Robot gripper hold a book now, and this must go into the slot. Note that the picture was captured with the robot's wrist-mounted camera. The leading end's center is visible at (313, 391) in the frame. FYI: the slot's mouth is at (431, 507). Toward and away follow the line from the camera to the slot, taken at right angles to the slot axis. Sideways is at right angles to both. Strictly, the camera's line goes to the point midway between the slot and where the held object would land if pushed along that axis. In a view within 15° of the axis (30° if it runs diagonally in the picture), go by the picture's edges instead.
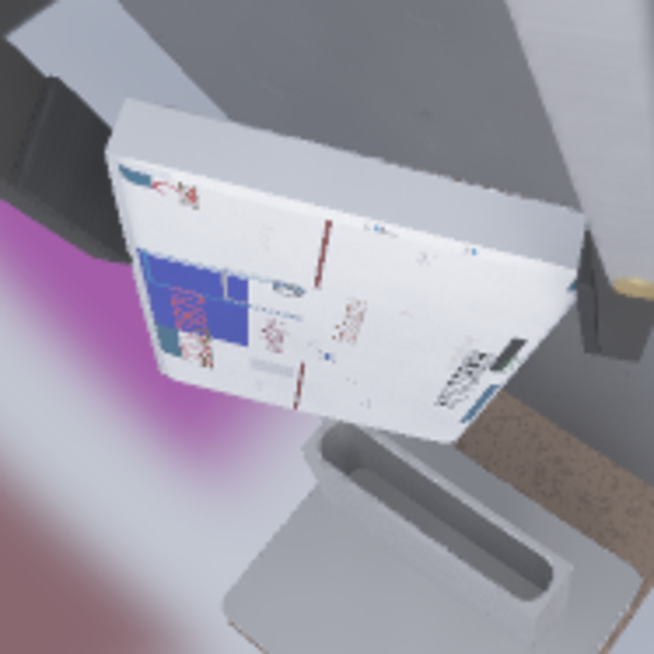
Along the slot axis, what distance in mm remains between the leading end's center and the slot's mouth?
Hard to tell from this far: roughly 24 to 51 mm. A closer look would settle it.
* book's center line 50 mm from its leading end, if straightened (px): (264, 274)
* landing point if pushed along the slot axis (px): (342, 455)
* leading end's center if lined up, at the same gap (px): (416, 451)

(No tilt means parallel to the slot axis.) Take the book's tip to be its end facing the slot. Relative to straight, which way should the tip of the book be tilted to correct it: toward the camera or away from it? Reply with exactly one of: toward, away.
toward

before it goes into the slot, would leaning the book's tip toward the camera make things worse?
no

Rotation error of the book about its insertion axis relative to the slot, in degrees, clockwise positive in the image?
-28

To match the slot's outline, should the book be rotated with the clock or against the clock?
with

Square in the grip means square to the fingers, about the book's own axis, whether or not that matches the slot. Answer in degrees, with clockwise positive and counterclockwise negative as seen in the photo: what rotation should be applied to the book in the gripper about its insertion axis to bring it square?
+4°

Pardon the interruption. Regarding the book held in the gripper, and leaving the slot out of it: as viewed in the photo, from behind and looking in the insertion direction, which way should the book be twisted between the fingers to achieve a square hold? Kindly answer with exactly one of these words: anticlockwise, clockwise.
clockwise

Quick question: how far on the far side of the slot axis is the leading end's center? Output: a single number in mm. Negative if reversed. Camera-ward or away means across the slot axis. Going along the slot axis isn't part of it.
20.7

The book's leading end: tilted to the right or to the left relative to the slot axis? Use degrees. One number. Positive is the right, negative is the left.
-10

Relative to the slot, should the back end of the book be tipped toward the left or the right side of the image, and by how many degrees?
Toward the left side, 10 degrees
